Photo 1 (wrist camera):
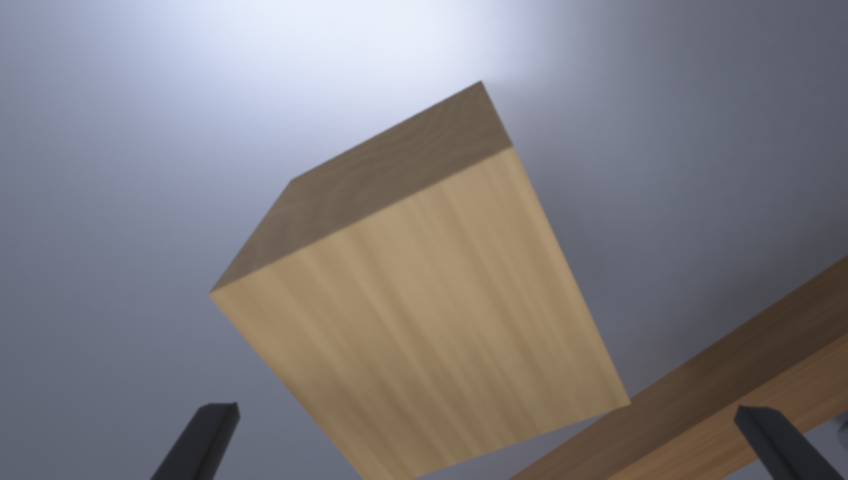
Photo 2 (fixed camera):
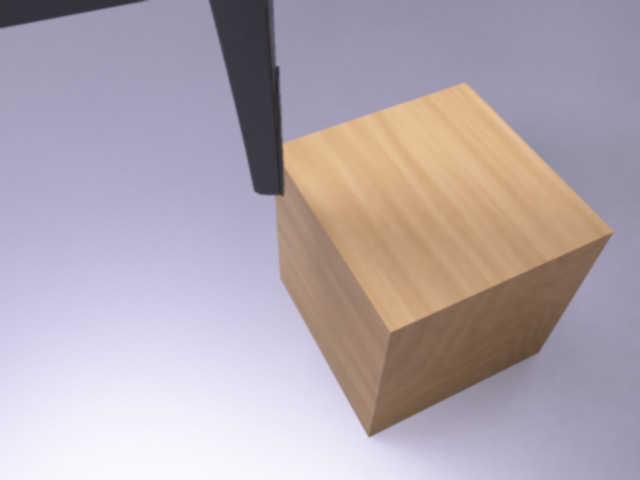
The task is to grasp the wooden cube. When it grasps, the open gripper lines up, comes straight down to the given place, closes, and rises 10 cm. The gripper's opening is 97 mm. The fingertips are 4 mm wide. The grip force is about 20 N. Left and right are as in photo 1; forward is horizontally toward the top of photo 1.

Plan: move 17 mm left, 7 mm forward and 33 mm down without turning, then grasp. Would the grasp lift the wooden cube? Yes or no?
Yes

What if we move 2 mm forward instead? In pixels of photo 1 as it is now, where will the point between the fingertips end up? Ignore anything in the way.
[485, 401]

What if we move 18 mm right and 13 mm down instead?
[562, 366]
